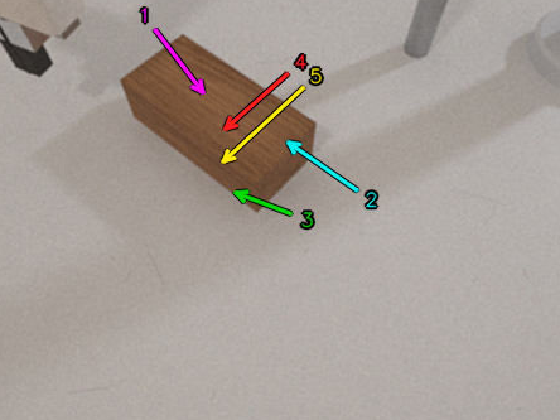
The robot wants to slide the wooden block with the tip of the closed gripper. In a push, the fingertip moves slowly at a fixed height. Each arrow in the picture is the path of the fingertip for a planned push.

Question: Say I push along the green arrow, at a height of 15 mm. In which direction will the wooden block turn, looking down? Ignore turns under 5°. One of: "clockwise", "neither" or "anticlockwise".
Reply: clockwise
